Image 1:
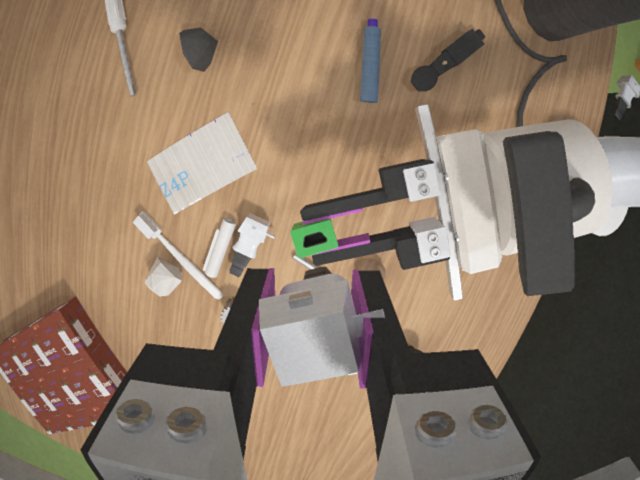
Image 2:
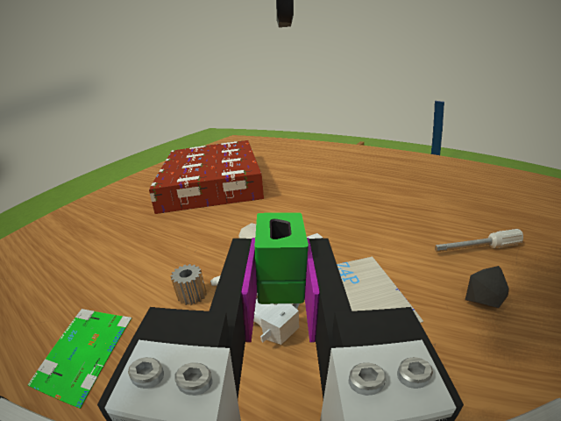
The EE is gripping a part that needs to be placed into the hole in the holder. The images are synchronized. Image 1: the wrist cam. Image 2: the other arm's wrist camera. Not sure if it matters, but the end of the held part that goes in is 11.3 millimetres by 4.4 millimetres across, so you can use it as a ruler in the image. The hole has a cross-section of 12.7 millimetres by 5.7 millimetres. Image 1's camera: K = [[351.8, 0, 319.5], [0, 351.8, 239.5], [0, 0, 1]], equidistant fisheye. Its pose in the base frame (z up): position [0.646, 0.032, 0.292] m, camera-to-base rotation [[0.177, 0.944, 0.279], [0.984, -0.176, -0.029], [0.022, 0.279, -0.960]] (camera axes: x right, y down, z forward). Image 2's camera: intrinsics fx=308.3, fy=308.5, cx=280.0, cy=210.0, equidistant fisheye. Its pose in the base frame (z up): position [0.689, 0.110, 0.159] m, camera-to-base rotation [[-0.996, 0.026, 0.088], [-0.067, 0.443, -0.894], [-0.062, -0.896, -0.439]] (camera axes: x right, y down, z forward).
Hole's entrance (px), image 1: [314, 239]
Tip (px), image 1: [317, 272]
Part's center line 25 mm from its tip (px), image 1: [314, 299]
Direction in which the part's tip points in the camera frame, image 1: [0.02, -0.24, 0.97]
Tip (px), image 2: [284, 24]
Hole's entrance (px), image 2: [280, 228]
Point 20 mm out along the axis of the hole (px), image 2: [280, 169]
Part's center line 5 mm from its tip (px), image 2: [284, 7]
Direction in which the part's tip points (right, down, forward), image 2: [0.02, 0.91, 0.41]
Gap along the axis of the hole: 62 mm
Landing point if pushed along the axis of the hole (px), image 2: [283, 231]
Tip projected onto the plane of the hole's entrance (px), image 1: [317, 236]
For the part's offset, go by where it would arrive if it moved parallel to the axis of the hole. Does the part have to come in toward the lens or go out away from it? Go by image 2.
out
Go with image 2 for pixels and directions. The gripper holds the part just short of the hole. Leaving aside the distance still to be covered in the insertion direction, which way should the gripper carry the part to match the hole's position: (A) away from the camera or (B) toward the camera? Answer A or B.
A
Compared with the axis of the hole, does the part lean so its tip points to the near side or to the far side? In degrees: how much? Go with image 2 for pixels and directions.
Near side, 2 deg
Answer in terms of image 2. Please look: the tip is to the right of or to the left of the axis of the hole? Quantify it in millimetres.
Right, 1 mm
